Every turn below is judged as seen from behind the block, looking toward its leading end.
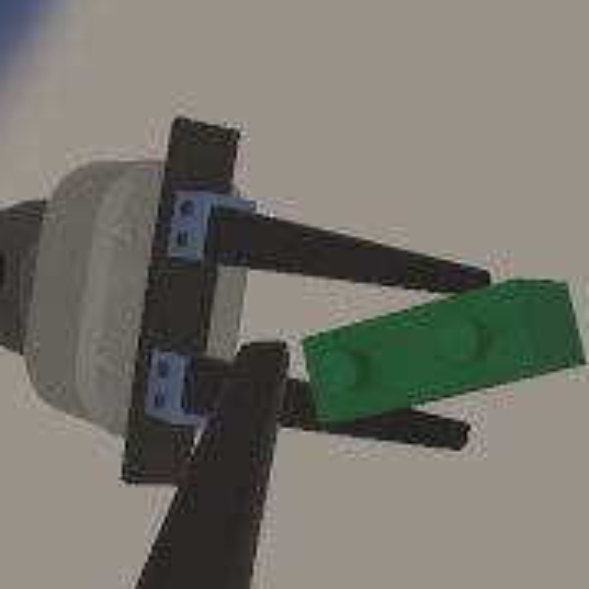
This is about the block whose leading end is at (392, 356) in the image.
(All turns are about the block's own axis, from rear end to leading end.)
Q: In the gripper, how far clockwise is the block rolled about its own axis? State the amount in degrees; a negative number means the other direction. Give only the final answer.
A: +22
